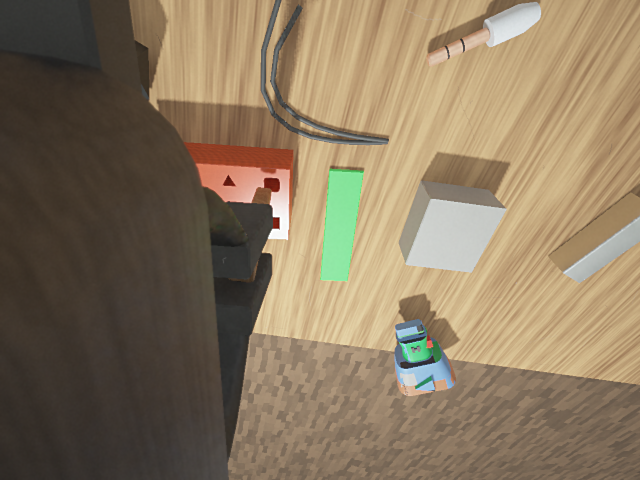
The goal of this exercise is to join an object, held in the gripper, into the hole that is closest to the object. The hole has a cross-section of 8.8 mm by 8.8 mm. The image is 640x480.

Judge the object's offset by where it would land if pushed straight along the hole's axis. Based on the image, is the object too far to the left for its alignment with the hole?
Yes
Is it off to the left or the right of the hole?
left
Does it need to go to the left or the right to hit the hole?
right
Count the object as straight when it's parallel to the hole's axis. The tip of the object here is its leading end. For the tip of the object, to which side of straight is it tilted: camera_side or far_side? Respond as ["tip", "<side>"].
["tip", "far_side"]
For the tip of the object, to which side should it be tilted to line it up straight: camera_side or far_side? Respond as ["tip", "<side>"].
["tip", "camera_side"]
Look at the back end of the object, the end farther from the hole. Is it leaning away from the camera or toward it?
Toward it
